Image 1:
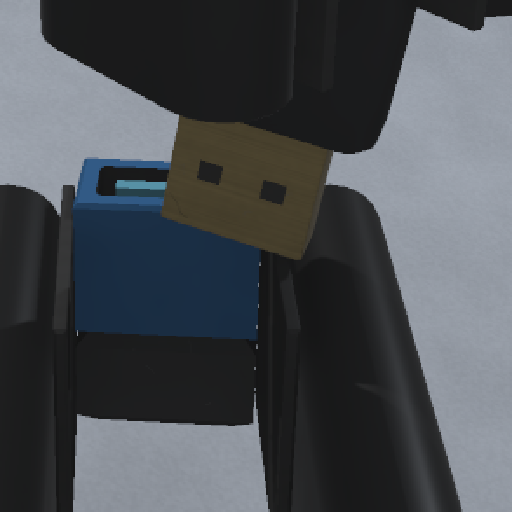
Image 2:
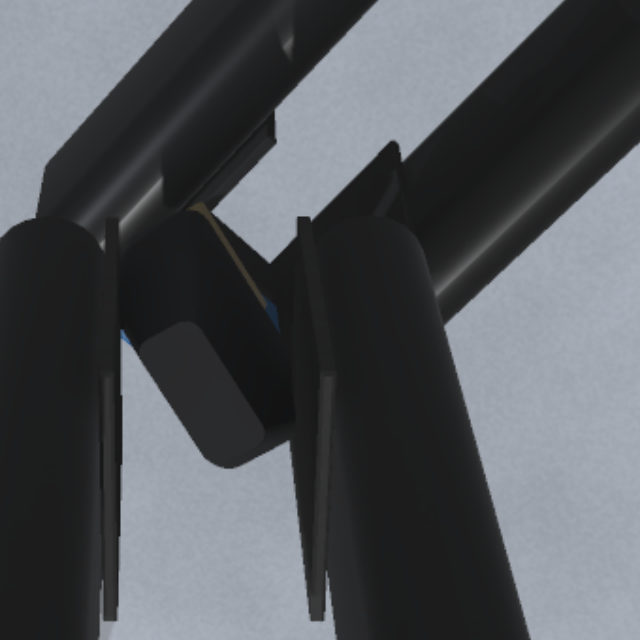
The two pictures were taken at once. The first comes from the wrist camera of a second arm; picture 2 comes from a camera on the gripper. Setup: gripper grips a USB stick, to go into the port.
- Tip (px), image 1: (236, 226)
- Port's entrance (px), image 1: (170, 183)
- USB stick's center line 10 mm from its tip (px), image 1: (259, 123)
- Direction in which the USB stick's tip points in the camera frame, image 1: [-0.14, 0.82, 0.56]
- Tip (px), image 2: (214, 263)
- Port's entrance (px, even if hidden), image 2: (195, 350)
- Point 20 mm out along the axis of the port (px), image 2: (200, 467)
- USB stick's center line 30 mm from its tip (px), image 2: (202, 390)
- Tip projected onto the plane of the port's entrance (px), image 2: (214, 257)
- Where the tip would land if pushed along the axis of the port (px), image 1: (236, 238)

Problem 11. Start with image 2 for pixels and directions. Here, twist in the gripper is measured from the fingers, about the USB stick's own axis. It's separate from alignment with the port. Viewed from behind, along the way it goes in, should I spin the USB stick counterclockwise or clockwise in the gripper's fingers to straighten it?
clockwise

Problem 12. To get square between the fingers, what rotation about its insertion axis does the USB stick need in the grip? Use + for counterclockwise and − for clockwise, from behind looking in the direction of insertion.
-31°

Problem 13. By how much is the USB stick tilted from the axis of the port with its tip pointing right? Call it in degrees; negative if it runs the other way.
+3

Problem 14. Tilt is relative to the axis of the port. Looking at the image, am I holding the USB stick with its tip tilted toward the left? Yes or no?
No

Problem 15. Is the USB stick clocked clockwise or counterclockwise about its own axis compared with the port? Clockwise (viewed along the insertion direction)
Clockwise

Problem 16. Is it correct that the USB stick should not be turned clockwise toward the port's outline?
Yes

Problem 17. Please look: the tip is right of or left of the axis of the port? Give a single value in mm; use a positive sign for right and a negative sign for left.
+2.2

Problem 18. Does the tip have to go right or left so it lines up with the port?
Left

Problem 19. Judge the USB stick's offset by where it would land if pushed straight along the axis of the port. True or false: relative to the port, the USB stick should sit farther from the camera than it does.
True

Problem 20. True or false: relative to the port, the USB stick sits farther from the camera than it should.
False

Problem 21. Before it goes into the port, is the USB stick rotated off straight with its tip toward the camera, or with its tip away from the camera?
It's rotated with its tip away from the camera.

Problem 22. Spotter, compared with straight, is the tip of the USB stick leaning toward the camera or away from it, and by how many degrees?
Away from the camera, 9°

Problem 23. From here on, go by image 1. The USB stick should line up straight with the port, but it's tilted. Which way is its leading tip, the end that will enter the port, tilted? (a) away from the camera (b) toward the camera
a

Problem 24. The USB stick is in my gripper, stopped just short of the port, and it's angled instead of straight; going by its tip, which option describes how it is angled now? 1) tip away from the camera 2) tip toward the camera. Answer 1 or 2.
1
